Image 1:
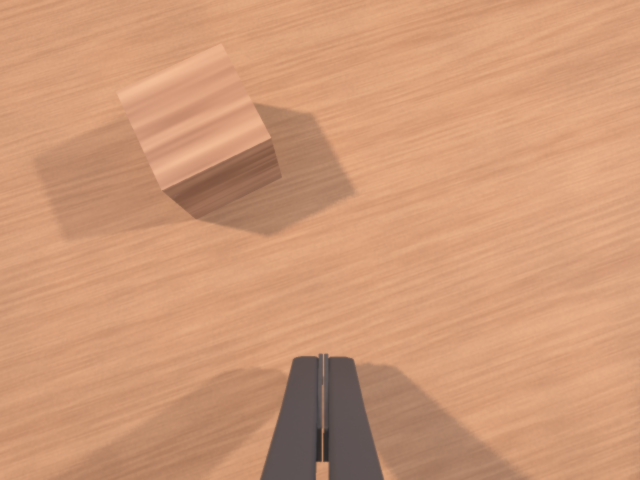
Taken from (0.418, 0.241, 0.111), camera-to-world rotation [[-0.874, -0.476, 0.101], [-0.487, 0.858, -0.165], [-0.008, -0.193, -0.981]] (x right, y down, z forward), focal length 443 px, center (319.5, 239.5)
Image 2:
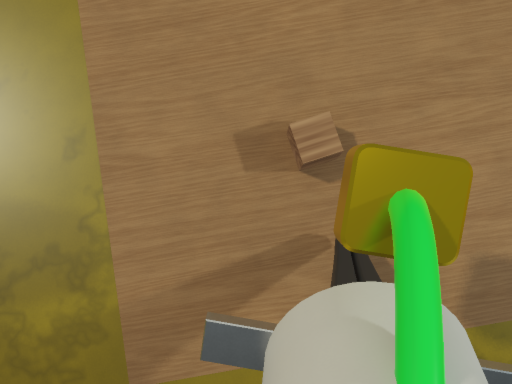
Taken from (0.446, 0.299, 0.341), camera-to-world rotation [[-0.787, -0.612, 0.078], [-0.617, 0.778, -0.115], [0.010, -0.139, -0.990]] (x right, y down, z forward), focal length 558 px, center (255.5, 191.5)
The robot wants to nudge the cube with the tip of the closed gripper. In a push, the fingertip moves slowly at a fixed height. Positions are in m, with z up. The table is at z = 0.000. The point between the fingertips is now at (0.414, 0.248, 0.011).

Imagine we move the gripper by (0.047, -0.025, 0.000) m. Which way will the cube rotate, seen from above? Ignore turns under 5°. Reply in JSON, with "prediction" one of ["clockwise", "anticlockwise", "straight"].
{"prediction": "clockwise"}

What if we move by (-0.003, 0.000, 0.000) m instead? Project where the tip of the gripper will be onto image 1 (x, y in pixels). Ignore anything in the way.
(336, 376)
